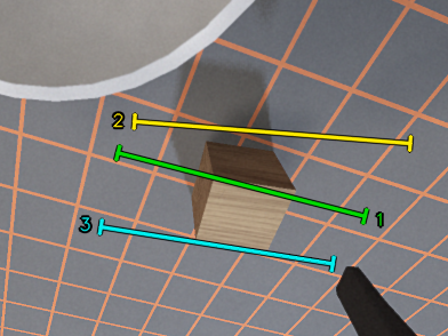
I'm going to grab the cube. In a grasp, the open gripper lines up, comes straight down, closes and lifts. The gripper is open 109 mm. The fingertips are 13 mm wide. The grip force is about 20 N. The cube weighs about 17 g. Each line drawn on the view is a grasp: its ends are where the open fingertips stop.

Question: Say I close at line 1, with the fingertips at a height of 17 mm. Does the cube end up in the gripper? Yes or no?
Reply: Yes
